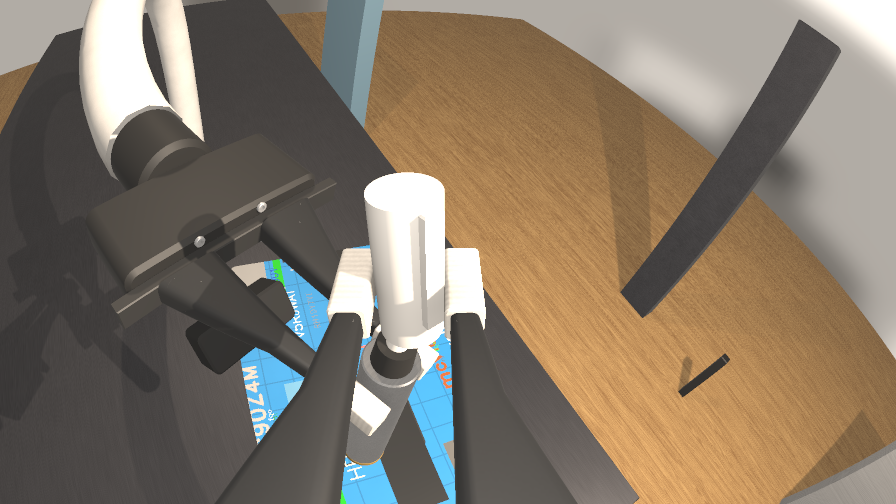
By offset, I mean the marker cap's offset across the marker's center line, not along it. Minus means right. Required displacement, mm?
2.5 mm
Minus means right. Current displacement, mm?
-2.5 mm
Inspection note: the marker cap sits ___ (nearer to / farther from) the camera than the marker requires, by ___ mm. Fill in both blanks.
Farther from, 0.7 mm
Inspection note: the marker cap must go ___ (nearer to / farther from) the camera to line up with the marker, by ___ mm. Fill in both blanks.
Nearer to, 0.7 mm
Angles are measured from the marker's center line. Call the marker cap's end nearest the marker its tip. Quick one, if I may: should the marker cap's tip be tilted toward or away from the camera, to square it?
Away
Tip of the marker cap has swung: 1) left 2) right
2
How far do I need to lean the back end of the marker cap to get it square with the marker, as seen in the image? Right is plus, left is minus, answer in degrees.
16°
